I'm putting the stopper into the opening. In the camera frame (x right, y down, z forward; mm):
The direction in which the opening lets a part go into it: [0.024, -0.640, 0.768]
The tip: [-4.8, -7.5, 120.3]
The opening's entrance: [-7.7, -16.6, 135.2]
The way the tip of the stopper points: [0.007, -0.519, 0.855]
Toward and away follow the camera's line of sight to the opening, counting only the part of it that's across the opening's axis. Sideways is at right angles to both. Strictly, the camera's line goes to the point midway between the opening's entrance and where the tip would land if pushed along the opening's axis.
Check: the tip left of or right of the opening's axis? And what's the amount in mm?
right, 3.0 mm

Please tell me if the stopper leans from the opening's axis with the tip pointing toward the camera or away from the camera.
away

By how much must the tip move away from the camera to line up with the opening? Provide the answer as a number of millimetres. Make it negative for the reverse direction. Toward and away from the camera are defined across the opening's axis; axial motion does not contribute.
2.9
